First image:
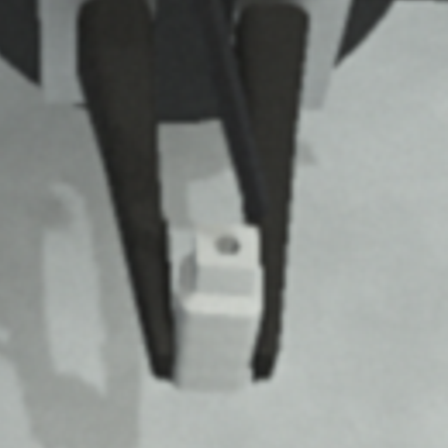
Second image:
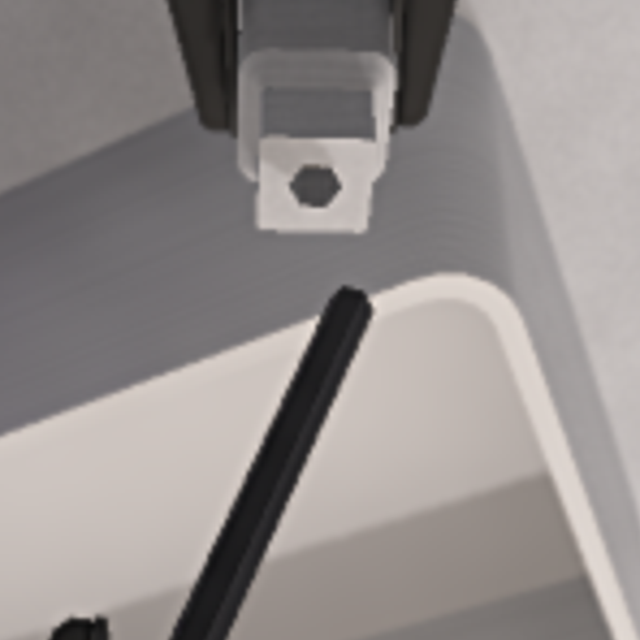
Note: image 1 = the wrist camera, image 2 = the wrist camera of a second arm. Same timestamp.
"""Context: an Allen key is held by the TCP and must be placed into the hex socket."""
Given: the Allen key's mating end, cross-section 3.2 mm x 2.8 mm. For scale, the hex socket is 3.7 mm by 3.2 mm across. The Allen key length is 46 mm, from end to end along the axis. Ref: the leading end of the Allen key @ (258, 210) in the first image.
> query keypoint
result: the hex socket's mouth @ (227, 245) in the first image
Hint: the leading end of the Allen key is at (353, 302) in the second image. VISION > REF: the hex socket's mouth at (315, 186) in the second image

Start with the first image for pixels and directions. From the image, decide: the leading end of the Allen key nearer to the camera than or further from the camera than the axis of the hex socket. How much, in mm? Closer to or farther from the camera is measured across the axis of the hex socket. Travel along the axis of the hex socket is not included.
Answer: 2 mm nearer
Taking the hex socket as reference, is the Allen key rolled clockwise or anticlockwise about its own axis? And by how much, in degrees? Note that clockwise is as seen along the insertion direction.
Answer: 0°
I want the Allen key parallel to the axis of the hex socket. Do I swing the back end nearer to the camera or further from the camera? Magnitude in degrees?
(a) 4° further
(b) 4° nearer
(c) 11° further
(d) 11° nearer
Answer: a
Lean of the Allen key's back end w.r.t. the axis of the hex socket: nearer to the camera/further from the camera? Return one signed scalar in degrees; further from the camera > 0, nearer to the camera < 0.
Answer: -4
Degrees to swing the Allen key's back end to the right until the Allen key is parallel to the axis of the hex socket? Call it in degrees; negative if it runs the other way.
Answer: 19
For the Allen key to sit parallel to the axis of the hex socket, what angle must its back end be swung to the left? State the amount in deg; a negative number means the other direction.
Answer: -19
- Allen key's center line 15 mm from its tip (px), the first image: (230, 105)
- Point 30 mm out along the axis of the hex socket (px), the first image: (264, 23)
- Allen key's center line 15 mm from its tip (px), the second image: (277, 467)
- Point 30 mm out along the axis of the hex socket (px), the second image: (321, 539)
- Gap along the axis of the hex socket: 8 mm
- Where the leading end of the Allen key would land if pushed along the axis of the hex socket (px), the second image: (350, 218)
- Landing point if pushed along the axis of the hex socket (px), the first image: (248, 261)
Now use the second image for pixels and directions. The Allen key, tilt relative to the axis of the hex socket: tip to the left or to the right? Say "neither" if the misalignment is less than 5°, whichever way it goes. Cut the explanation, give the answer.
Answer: Right
